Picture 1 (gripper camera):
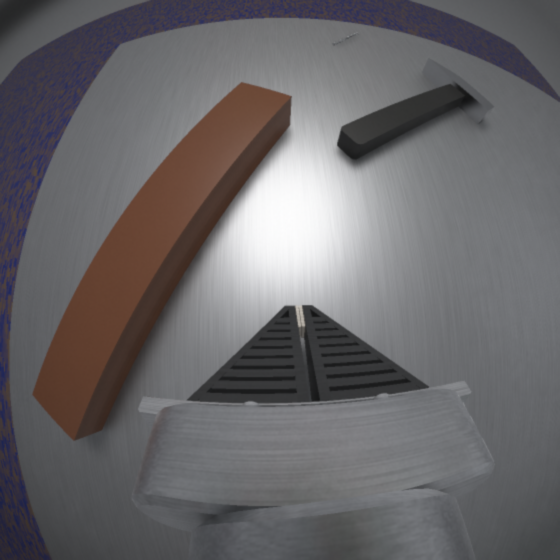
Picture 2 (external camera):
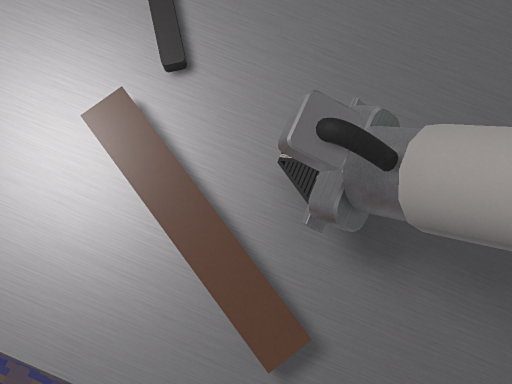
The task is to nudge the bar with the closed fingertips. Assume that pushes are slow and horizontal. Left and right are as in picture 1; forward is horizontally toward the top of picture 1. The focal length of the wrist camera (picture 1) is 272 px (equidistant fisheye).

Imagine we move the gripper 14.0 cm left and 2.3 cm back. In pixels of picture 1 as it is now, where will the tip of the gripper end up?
(56, 342)

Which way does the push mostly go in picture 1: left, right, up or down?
left

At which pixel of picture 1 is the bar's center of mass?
(157, 237)

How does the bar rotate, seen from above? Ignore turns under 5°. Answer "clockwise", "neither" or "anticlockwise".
clockwise
